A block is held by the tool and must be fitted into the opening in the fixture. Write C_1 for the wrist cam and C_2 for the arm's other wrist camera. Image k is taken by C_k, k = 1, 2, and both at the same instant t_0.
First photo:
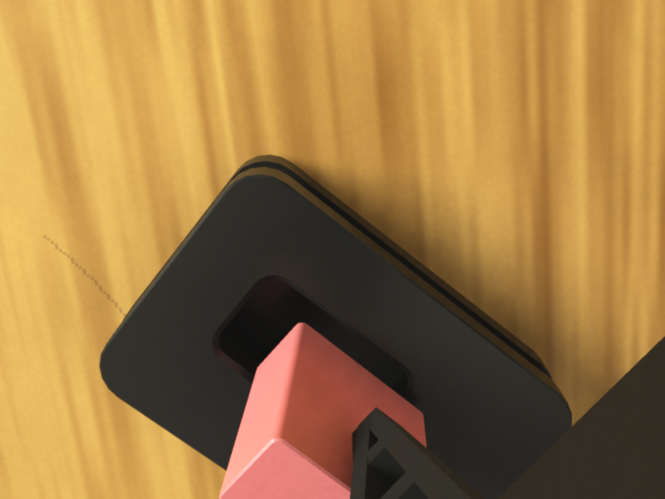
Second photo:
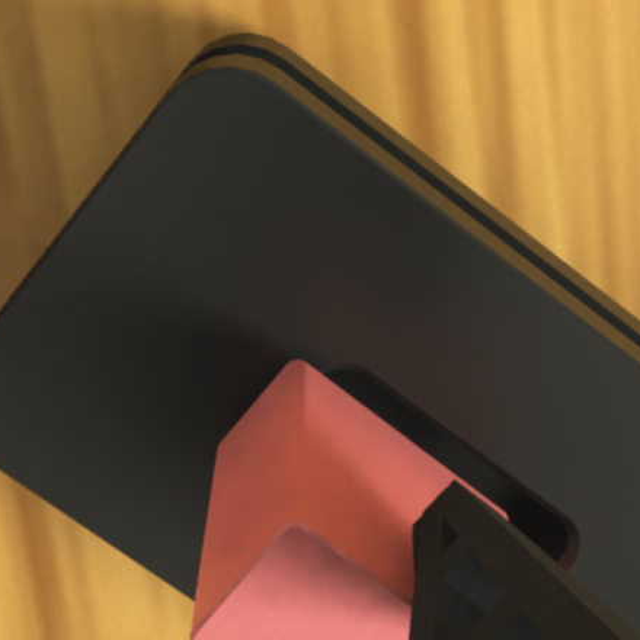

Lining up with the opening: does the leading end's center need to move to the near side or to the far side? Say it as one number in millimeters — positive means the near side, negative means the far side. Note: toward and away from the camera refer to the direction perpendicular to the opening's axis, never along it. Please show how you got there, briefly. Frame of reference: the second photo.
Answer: The second photo: leading end at [364, 484], opening at [409, 511]
The first photo: leading end at [340, 393], opening at [314, 364]
Let g be the gap along the axis, d the offset away from the second photo's camera, and s the offset to the right in the second photo
s ≈ -4.8 mm
In the second photo it looks -2.9 mm out along the axis: 0.49 g + 0.87 d + 0.03 s = -2.9
In the first photo it looks 4.9 mm out along the axis: 0.42 g - 0.9 d + 0.06 s = 4.9
Solving: g = 2.5 mm, d = -4.6 mm
So: -4.6
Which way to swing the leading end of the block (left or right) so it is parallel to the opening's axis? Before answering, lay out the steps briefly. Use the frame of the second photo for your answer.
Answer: Leading end at [364, 484]
20 mm back along its center line: [373, 579]
If it were straight, that would be at [361, 591]
The difference has a component of 11.9 px right
At about 10.99 px/mm, that's 11.9 / 10.99 = 1.1 mm
Its tail end leans asin(1.1 / 20) = 3° that way, so its leading end points left
So: Right
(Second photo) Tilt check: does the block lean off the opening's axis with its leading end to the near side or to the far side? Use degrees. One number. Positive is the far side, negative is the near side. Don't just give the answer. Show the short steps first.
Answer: Leading end at [364, 484]
20 mm back along its center line: [373, 579]
If it were straight, that would be at [361, 591]
The difference has a component of 10.6 px to the near side
At about 9.65 px/mm, that's 10.6 / 9.65 = 1.1 mm
Its tail end leans asin(1.1 / 20) = 3° that way, so its leading end points to the far side
So: +3
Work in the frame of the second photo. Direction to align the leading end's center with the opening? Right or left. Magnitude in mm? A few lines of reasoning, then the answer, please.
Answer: Leading end at [364, 484], opening at [409, 511]
Gap along the axis ≈ 2.4 mm
Pushed straight in, it lands at [364, 473]
Its miss has a component of 44.6 px left
Scale that way ≈ 9.32 px/mm
Offset = 44.6 / 9.32 = 4.8 mm
So: Right, 4.8 mm
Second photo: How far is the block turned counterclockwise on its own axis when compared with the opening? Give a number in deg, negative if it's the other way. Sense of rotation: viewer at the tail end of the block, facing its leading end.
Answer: -1
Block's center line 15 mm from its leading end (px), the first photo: [336, 439]
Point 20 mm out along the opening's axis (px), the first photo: [311, 418]
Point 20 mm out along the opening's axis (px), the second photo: [414, 618]
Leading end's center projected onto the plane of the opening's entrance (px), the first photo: [340, 386]
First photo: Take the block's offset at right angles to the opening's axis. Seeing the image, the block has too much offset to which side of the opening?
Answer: The right
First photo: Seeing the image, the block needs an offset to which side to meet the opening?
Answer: The left
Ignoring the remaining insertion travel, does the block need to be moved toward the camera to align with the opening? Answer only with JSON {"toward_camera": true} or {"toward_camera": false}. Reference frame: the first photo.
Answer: {"toward_camera": true}
